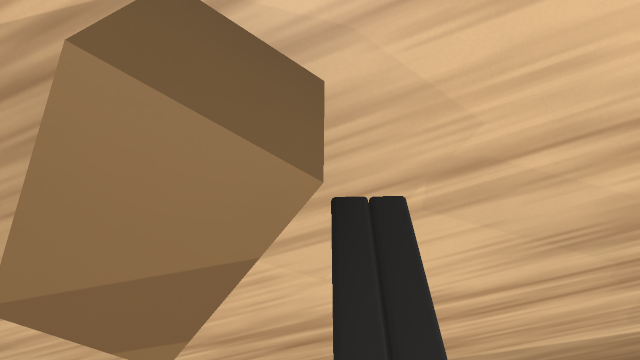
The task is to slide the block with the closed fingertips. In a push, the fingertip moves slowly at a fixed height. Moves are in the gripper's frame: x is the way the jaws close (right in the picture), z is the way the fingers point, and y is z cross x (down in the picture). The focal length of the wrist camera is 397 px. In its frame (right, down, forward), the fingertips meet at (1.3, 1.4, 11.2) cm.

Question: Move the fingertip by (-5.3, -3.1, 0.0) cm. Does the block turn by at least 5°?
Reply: Yes
